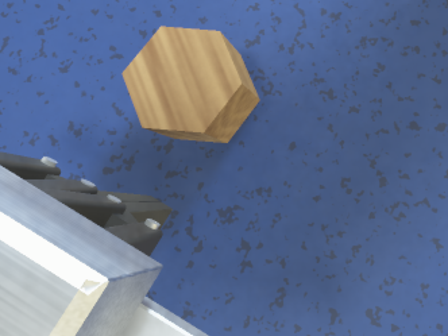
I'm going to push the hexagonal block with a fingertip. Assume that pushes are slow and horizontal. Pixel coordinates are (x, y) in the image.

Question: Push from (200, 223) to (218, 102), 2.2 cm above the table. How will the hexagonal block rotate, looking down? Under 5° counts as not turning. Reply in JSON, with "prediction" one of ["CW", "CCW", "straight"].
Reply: {"prediction": "CCW"}
